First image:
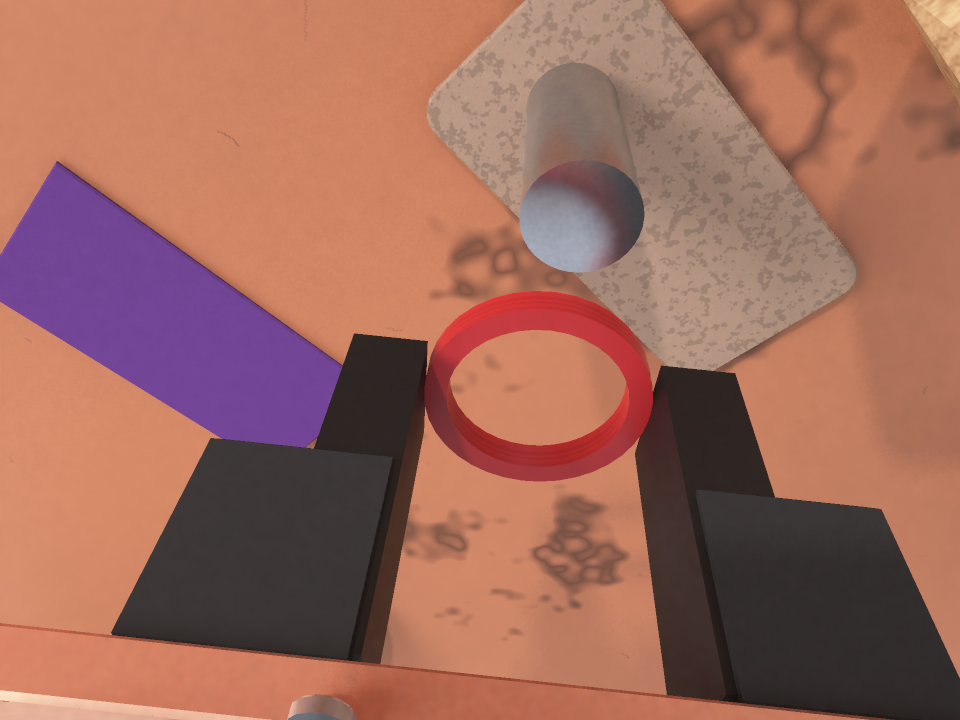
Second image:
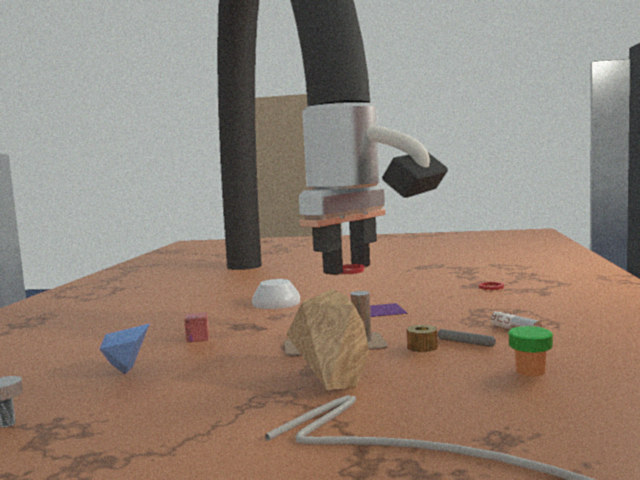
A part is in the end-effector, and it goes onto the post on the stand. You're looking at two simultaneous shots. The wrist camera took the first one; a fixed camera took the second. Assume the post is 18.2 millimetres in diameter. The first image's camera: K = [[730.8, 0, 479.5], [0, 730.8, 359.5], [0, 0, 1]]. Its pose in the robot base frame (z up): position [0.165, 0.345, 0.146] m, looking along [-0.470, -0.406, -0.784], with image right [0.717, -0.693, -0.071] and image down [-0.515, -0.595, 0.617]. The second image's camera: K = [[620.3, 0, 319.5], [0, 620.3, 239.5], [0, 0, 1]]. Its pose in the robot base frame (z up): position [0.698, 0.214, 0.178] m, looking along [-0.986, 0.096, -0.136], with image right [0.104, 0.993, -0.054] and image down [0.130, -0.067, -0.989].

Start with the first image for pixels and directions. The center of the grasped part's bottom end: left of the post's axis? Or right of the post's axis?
left

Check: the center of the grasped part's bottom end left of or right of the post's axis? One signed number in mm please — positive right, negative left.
-6.9

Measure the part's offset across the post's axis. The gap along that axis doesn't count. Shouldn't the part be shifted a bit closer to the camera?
Yes

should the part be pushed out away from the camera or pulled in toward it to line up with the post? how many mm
pulled in toward the camera, 15.8 mm

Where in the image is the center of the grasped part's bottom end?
(537, 382)

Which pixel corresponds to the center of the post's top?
(581, 219)

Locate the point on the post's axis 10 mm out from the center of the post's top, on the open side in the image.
(584, 253)

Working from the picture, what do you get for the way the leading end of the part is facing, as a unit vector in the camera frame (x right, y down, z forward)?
[0.07, -0.62, 0.78]

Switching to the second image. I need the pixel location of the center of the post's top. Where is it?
(359, 293)

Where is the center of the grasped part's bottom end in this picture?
(348, 271)

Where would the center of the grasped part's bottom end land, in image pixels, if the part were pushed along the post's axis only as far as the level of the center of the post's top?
(349, 290)

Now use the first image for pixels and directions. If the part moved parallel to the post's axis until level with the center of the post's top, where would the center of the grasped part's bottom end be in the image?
(538, 310)

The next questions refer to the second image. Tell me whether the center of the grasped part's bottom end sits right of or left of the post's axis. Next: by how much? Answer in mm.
10.1 mm left

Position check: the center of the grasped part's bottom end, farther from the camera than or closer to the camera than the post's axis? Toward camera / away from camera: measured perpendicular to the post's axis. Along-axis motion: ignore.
farther

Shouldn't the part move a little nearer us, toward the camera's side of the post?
Yes
